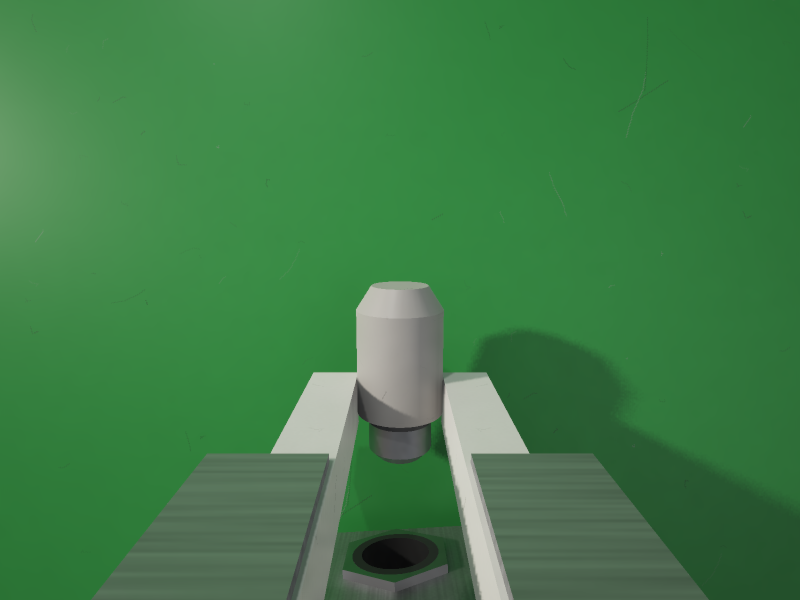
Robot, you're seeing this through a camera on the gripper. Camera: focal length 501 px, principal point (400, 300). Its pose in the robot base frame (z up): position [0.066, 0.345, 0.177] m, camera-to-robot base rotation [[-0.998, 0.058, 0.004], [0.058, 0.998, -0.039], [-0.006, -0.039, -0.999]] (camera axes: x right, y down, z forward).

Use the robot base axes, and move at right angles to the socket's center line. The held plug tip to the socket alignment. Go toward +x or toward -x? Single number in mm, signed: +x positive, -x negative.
2.8
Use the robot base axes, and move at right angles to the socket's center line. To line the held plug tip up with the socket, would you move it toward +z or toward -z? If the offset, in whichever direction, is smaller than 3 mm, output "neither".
+z
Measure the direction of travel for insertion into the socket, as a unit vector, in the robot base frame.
[0.00, 1.00, 0.00]
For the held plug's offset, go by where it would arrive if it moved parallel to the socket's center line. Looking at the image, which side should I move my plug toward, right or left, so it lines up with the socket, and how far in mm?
Left, 3.0 mm
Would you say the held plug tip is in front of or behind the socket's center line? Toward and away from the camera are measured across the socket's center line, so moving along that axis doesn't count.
Behind
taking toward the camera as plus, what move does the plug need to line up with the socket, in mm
+8.0 mm
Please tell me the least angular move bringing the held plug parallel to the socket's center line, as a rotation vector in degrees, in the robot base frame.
[12, 0, 3]
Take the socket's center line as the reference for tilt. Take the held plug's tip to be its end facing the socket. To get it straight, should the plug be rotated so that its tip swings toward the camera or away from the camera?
Toward the camera
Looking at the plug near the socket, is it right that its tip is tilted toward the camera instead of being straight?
No
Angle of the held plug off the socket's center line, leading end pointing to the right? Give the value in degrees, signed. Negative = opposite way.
-3
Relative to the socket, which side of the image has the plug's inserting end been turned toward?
Left
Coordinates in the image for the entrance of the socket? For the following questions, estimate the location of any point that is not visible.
(395, 552)
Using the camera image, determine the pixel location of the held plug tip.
(399, 453)
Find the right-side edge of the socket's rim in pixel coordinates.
(428, 550)
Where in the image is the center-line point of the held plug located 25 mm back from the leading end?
(399, 374)
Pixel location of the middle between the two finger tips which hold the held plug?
(399, 396)
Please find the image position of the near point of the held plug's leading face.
(400, 463)
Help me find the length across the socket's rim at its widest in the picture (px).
67
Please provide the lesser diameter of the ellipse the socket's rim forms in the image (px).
31
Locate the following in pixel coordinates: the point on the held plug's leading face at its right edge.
(421, 452)
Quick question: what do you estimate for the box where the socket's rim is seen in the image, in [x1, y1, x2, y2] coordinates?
[362, 537, 428, 569]
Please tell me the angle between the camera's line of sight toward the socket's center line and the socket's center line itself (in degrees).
66
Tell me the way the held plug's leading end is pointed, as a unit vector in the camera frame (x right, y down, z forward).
[0.00, 0.98, 0.18]
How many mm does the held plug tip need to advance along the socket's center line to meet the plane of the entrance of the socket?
25.9 mm
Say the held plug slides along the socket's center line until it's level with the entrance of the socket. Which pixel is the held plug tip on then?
(404, 539)
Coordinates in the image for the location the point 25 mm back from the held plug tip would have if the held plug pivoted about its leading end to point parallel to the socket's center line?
(395, 371)
